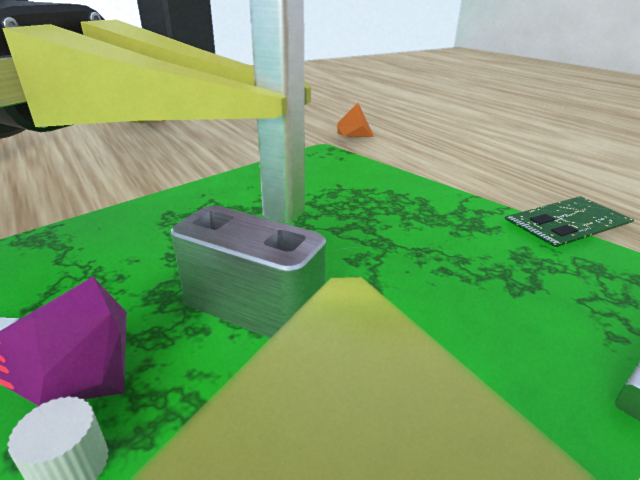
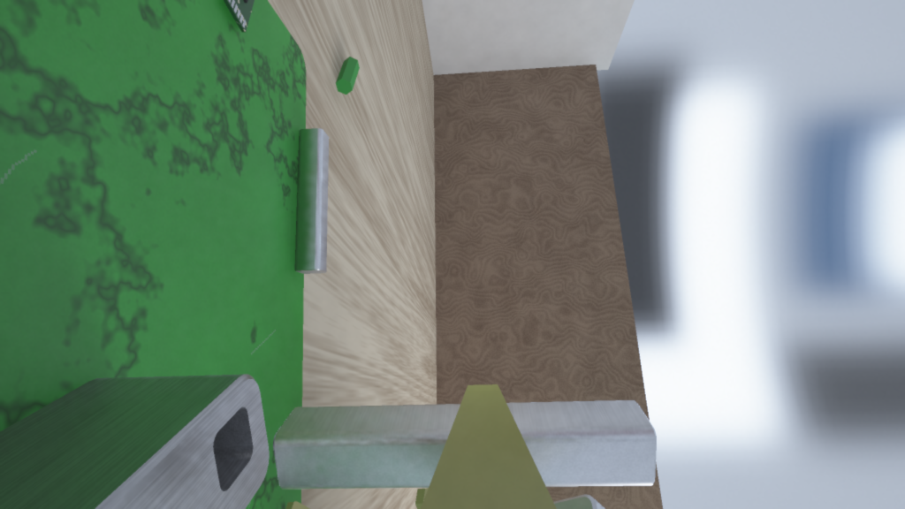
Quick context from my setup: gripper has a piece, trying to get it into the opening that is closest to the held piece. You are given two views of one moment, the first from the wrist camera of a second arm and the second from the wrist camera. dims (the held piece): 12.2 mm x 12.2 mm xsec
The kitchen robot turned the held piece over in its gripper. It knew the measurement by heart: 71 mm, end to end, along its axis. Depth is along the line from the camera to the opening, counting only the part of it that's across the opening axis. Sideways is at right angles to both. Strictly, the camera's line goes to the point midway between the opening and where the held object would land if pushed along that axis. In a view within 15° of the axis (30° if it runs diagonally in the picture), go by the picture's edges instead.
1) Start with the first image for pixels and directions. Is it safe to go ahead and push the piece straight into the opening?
Yes. It's lined up and straight, so guide it straight in.
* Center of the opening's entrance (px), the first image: x=285, y=240
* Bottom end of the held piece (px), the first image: x=284, y=213
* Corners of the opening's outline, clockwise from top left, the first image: x=260, y=244, x=279, y=228, x=308, y=236, x=291, y=253
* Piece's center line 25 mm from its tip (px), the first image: x=281, y=145
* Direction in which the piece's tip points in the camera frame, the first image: [-0.01, 0.85, 0.52]
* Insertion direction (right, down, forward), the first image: [-0.01, 0.86, 0.52]
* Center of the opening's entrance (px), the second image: x=234, y=447
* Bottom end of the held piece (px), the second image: x=288, y=446
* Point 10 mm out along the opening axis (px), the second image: x=282, y=446
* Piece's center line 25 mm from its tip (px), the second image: x=410, y=444
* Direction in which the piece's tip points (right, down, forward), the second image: [-1.00, 0.04, 0.06]
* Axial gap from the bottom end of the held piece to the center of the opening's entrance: 11.2 mm
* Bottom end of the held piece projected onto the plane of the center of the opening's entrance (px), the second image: x=234, y=447
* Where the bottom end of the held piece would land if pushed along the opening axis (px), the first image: x=285, y=240
